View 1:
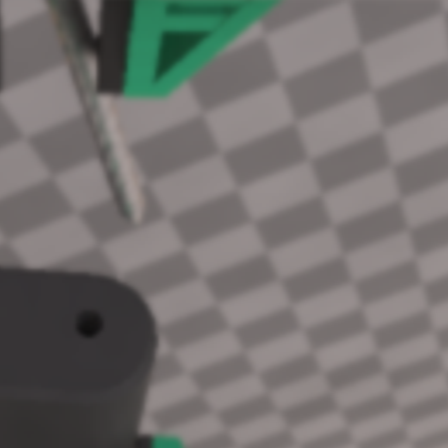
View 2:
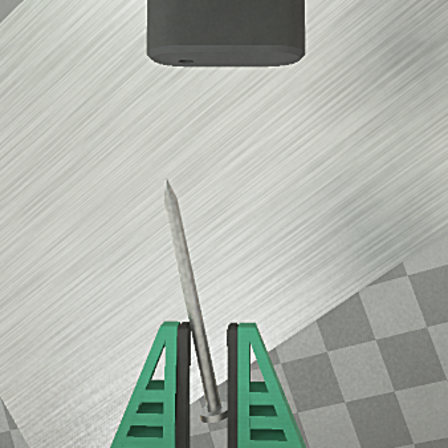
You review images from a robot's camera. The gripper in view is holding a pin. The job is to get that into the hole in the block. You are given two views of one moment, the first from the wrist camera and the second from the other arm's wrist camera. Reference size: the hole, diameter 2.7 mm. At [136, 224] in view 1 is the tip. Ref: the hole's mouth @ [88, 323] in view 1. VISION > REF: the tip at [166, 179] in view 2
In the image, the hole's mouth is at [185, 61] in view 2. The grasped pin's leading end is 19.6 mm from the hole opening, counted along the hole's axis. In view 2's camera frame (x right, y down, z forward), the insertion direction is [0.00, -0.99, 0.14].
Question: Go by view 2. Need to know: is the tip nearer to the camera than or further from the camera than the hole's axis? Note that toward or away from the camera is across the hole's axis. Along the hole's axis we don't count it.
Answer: further
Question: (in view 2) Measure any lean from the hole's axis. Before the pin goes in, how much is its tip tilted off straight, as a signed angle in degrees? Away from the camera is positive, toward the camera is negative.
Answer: -2°
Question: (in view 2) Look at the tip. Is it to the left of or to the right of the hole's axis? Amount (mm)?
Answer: 3.0 mm left
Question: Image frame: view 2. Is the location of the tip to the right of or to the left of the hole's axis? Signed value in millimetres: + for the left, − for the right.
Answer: 3.0
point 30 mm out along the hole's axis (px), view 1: [101, 176]
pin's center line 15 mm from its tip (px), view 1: [104, 122]
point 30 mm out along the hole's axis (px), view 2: [183, 244]
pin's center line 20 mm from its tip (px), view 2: [191, 300]
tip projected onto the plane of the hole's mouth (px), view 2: [167, 62]
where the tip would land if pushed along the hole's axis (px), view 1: [123, 313]
